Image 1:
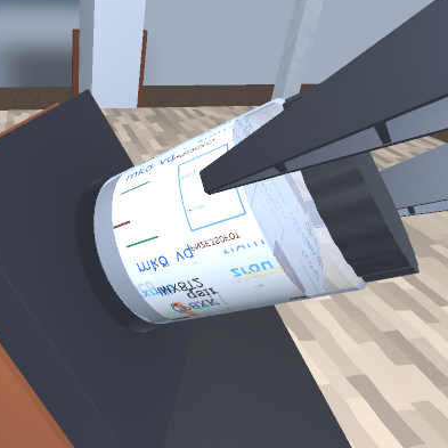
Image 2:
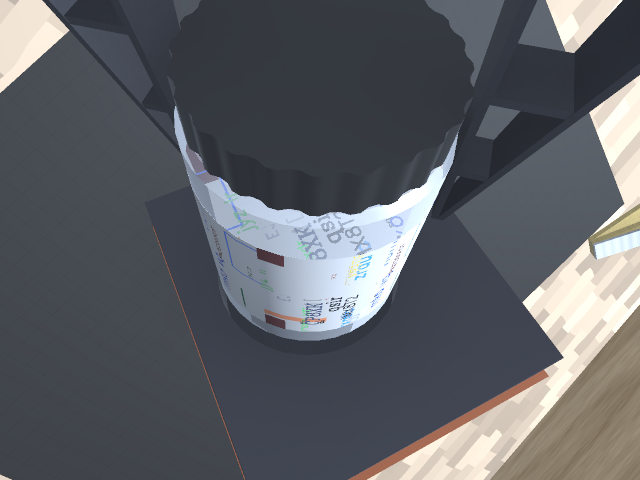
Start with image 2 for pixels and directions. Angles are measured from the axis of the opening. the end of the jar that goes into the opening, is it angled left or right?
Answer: left

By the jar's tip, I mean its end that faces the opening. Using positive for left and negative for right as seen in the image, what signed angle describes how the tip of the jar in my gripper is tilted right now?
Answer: 3.5°

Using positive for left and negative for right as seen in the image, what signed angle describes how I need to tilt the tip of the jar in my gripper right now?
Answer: -3.5°
